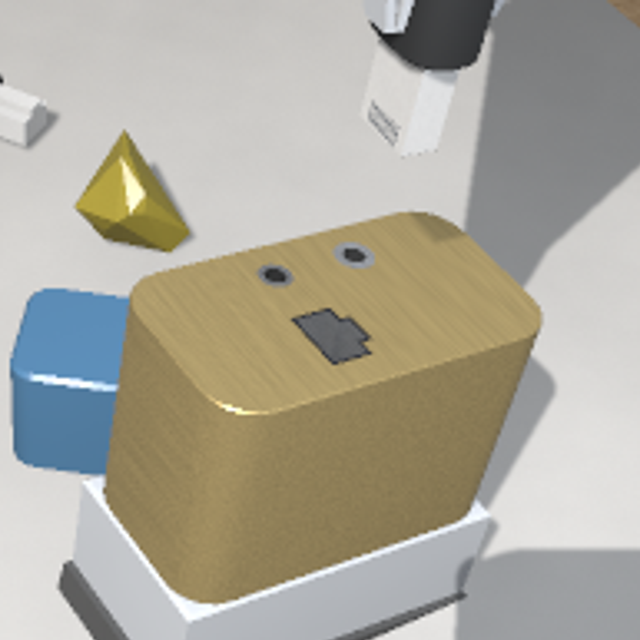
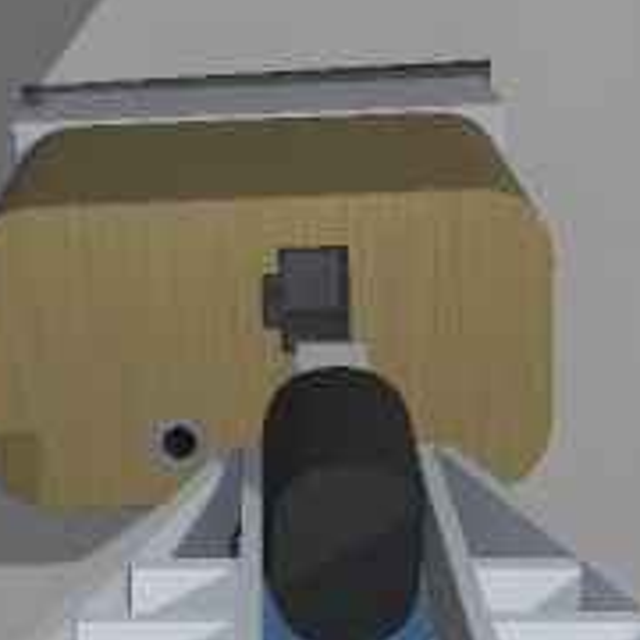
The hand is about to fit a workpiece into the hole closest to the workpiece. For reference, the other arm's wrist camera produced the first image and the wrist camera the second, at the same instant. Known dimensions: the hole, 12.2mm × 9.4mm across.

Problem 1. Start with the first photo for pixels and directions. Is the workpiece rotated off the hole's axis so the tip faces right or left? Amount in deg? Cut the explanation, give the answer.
0 deg
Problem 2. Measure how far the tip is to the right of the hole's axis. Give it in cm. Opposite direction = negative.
0.20
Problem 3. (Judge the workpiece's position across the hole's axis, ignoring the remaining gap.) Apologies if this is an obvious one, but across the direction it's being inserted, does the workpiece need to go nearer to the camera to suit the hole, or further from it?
further
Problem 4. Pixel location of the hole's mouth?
(331, 336)
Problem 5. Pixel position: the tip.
(397, 133)
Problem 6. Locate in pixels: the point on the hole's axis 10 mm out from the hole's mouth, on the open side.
(343, 287)
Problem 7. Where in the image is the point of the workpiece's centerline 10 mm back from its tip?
(414, 72)
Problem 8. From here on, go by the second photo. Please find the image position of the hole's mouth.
(314, 299)
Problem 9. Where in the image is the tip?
(329, 397)
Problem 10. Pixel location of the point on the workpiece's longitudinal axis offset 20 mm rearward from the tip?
(338, 483)
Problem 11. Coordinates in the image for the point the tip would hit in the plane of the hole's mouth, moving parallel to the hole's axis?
(316, 274)
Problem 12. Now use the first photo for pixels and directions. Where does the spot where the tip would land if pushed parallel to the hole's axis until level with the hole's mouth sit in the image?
(340, 347)
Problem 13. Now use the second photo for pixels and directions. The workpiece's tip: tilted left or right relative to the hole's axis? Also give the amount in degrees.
0 deg
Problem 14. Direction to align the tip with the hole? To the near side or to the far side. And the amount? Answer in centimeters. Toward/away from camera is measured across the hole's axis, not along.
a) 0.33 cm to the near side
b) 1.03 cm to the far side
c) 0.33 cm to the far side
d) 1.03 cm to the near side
c
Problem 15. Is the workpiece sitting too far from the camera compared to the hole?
No
